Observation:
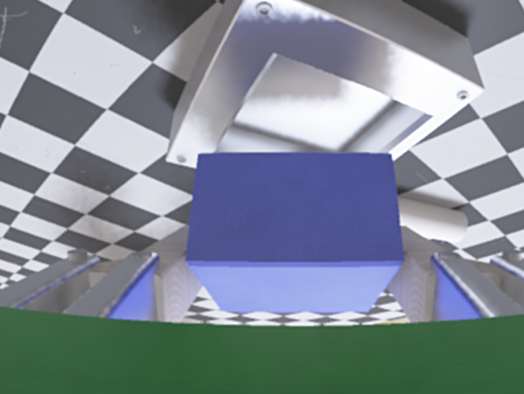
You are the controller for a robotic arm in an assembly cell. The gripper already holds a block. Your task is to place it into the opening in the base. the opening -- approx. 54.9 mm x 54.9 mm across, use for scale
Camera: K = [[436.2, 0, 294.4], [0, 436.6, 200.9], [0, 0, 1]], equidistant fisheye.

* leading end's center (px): x=294, y=195
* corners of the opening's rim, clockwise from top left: x=277, y=59, x=426, y=117, x=339, y=187, x=214, y=155
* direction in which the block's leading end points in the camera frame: [0.00, -0.89, 0.45]

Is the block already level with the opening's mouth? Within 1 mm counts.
no
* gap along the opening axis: 25.2 mm
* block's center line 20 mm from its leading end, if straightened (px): x=294, y=256
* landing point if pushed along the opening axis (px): x=294, y=129

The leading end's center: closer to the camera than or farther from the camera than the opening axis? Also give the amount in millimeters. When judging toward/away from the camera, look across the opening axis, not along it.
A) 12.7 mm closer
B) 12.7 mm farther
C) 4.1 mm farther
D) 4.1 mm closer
D

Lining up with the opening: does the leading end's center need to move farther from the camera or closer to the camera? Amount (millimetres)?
4.1 mm farther

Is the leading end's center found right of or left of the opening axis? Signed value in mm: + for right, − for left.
-6.8

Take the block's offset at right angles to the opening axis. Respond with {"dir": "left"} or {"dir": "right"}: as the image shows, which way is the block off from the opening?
{"dir": "left"}

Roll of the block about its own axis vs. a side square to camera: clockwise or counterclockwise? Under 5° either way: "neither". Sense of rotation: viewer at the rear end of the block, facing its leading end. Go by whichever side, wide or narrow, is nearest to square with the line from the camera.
neither

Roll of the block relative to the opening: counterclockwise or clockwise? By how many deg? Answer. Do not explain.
27° counterclockwise
